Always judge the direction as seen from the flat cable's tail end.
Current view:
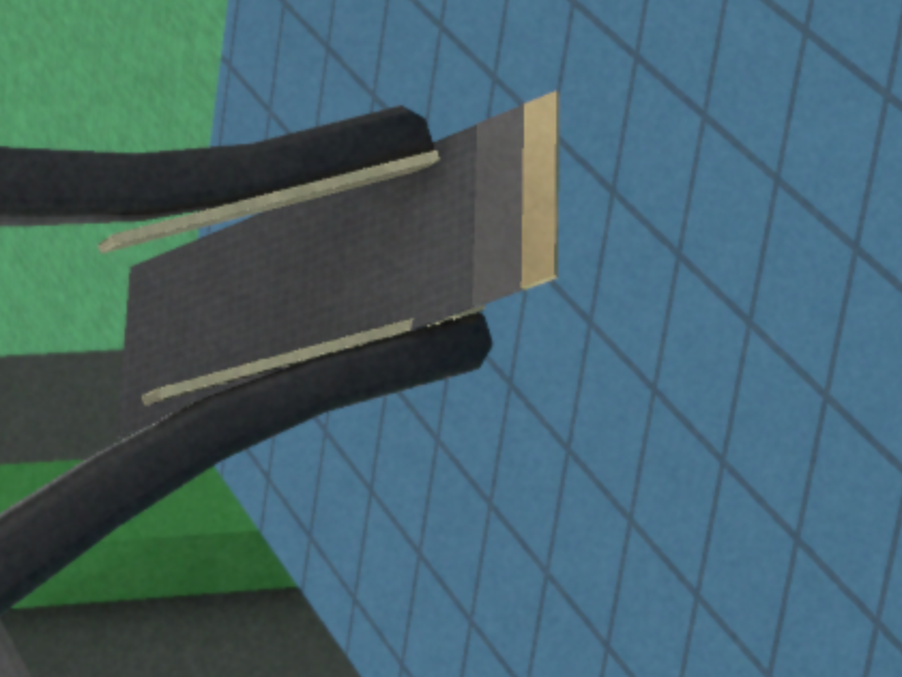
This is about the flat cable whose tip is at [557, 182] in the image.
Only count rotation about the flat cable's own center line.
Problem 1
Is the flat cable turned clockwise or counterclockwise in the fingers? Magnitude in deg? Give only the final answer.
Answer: counterclockwise, 30°

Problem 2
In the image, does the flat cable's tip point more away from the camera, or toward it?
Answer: toward
